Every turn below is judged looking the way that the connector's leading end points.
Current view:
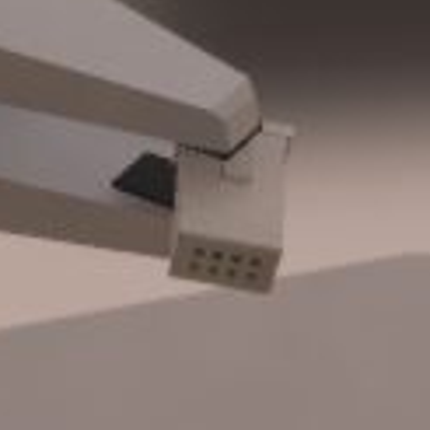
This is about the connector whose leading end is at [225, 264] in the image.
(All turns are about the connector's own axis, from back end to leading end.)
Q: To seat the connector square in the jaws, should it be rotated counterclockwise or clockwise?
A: clockwise

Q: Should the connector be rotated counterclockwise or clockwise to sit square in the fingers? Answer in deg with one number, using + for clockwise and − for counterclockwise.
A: +20
